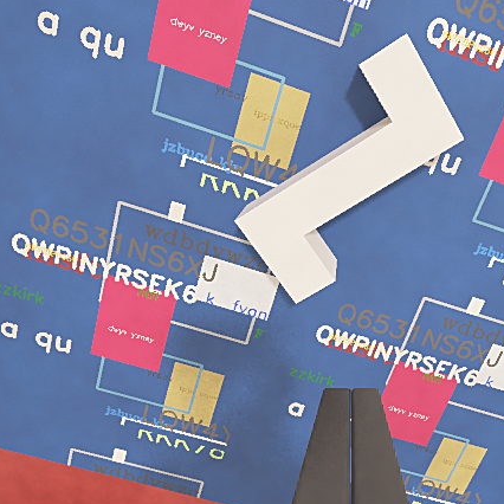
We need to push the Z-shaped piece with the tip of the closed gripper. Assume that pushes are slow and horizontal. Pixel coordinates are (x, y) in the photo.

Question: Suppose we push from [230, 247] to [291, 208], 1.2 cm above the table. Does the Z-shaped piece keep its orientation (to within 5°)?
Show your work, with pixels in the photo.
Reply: In the photo, it goes mostly right.
The center of mass is at [346, 174].
The push's line passes through the center of mass.
Pushing right, through the center of mass, slides it with almost no turn.
Answer: Yes
